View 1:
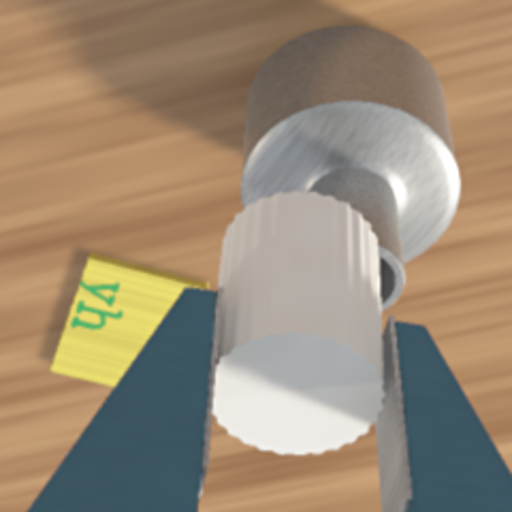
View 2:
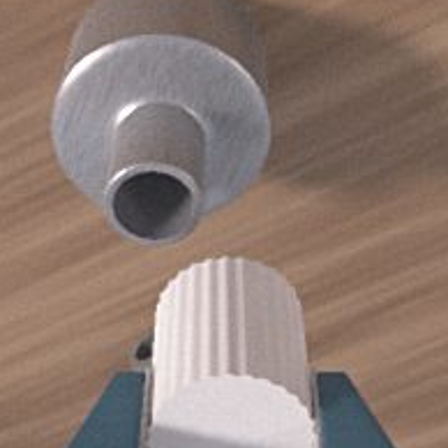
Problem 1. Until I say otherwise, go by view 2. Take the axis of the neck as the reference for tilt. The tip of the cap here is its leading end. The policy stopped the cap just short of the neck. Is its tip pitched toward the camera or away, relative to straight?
Its tip is pitched away from the camera.
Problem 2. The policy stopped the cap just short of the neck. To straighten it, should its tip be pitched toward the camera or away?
Its tip should be pitched toward the camera.
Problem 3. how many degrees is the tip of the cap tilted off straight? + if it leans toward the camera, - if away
-2°
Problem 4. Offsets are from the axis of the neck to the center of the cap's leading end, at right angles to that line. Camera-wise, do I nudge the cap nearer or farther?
nearer
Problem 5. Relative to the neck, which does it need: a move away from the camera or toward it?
toward
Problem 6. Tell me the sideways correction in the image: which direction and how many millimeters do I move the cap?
Left, 11.8 mm
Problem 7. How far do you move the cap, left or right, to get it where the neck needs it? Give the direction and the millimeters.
11.8 mm left
